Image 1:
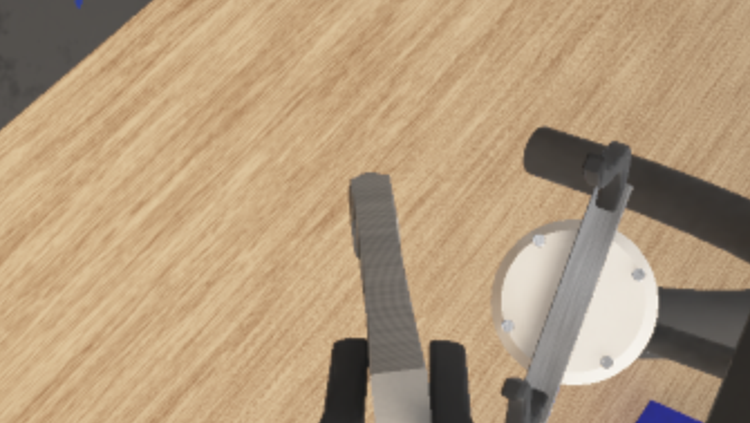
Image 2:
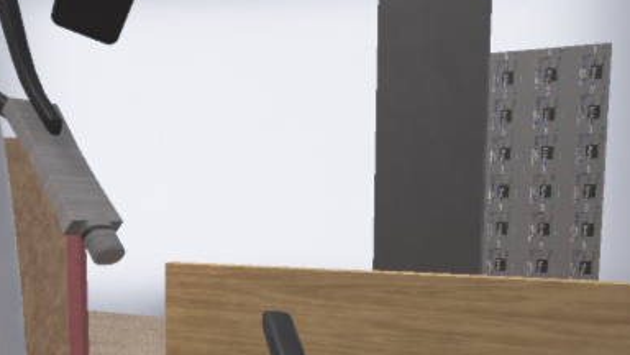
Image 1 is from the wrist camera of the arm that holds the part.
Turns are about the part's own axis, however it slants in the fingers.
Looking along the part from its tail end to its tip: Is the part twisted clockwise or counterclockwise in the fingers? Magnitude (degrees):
counterclockwise, 6 deg
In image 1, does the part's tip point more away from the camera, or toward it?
away
